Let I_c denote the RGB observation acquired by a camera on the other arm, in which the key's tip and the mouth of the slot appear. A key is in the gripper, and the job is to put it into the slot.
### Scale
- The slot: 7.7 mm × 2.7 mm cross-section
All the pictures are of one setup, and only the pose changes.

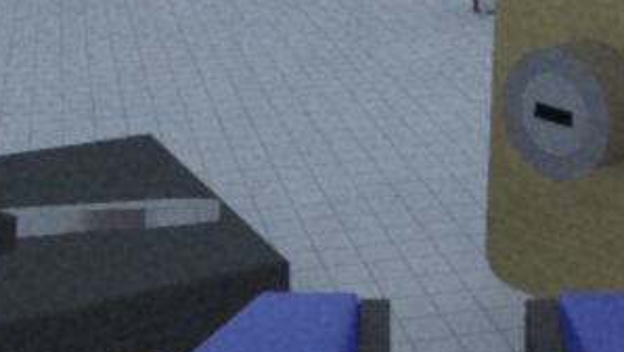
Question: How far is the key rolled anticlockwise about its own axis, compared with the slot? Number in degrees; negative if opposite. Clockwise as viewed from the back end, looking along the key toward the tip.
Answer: 12

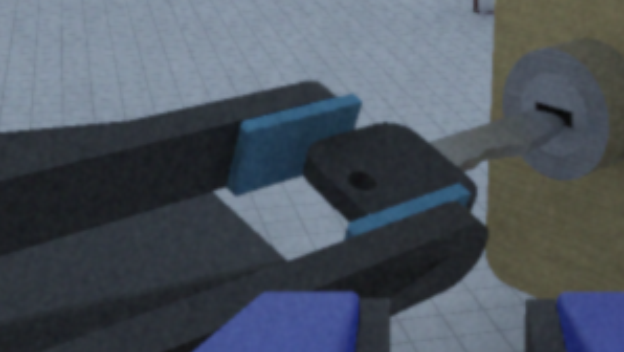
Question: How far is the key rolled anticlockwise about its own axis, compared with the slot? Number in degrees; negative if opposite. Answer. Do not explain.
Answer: -20
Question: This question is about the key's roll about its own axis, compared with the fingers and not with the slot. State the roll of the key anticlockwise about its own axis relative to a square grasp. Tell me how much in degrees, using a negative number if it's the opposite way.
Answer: 0

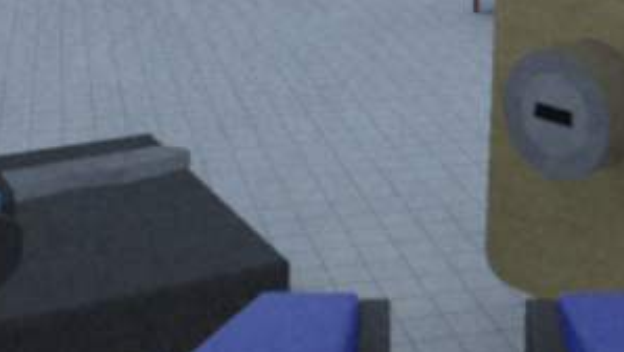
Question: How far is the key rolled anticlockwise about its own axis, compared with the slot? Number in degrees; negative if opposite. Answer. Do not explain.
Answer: -1
